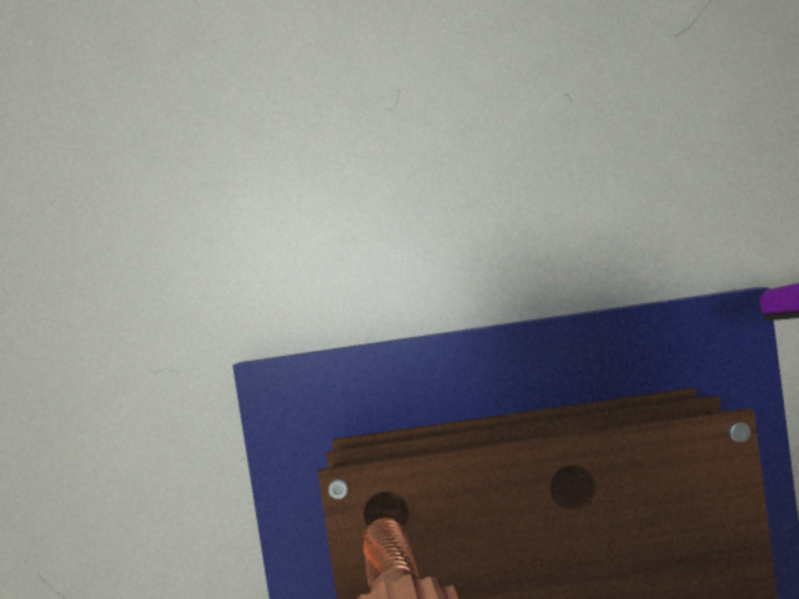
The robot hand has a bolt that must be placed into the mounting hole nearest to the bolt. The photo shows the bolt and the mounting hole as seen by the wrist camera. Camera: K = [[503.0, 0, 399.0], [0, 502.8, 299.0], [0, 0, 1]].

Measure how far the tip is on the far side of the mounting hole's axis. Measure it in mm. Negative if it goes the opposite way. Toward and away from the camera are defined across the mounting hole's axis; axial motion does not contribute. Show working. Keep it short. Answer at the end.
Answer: Tip at [384, 538], mounting hole at [386, 514]
Gap along the axis ≈ 11.8 mm
Pushed straight in, it lands at [386, 517]
Its miss has a component of 3.8 px to the far side
Scale that way ≈ 3.36 px/mm
Offset = 3.8 / 3.36 = 1.1 mm
Answer: 1.1

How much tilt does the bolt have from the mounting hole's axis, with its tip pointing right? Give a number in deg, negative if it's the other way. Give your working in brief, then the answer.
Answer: Tip at [384, 538]
20 mm back along its center line: [394, 582]
If it were straight, that would be at [381, 582]
The difference has a component of 12.5 px right
At about 4.34 px/mm, that's 12.5 / 4.34 = 2.9 mm
Its tail end leans asin(2.9 / 20) = 8° that way, so its tip points left
Answer: -8
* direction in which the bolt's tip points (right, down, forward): [-0.14, -0.04, 0.99]
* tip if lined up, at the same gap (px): [384, 534]
